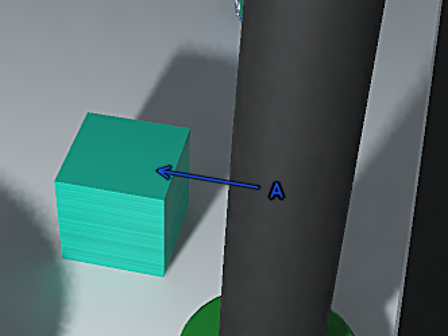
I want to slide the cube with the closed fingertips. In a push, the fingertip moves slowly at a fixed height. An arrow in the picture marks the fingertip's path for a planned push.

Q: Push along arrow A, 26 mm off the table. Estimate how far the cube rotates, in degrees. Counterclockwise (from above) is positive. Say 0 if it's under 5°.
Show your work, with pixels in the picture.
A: The push goes from [258, 187] to [158, 170].
In the picture, it goes mostly left.
The center of mass is at [125, 194].
The push's line passes above the center of mass.
Pushing left, above the center of mass, turns it counterclockwise.
Answer: 32
